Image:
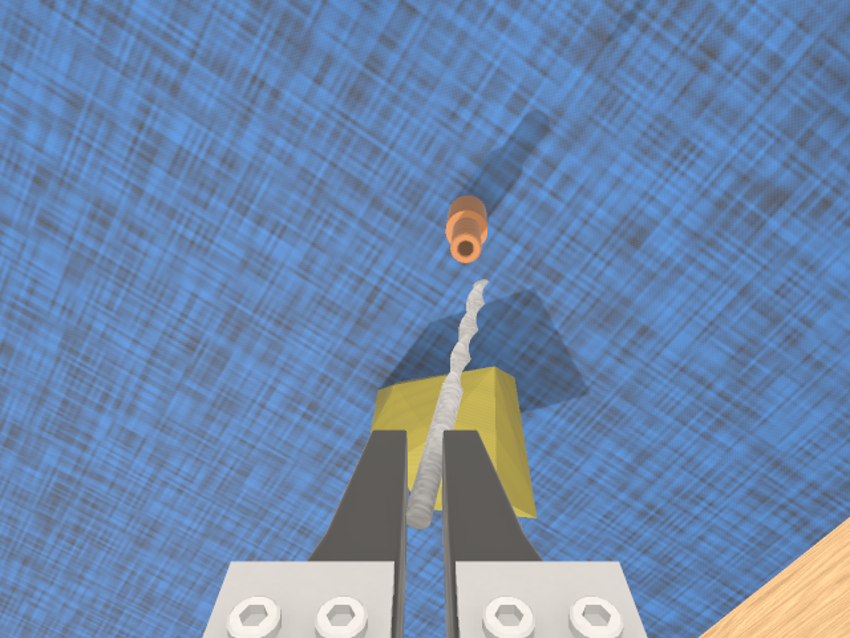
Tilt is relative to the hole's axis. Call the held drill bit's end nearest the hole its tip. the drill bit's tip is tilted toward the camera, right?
yes
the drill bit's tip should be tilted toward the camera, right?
no
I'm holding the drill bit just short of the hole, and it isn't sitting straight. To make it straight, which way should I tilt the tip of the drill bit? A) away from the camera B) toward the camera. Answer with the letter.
A
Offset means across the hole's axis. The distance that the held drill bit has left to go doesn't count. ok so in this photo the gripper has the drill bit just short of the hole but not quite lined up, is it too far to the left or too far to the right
too far to the right
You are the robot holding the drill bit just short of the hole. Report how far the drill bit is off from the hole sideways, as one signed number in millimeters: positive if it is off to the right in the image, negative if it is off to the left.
+4 mm
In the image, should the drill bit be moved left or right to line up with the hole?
Left
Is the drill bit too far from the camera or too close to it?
Too close to the camera, by 1 mm.
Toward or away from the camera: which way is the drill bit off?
Toward the camera
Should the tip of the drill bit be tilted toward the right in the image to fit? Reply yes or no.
no
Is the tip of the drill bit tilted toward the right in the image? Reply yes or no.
yes
